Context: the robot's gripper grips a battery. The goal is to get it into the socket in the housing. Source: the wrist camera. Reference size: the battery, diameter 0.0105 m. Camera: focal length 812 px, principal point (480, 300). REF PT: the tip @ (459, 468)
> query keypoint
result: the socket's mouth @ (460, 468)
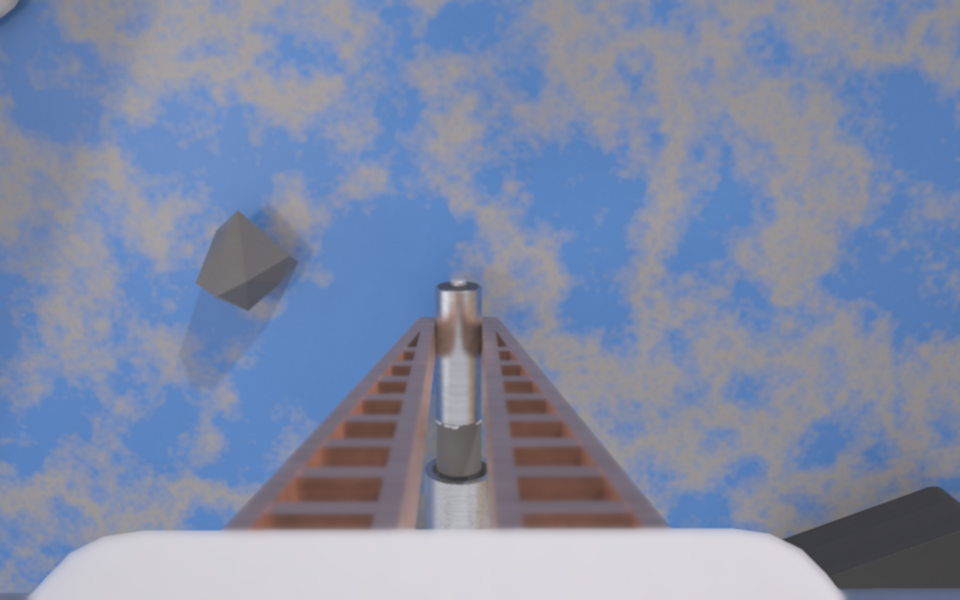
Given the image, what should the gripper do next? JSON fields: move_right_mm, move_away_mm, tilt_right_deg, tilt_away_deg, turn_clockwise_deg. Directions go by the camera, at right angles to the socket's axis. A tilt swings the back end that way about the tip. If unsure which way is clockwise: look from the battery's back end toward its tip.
{"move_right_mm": 0.4, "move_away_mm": 0.1, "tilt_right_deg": 0, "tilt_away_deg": 0, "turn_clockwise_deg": 0}
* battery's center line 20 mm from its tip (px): (458, 387)
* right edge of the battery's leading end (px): (480, 468)
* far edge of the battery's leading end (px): (459, 459)
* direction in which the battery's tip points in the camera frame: [0.00, 0.97, 0.23]
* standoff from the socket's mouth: 0 mm
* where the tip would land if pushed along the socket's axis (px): (459, 468)
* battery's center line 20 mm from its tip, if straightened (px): (458, 387)
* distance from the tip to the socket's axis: 0 mm
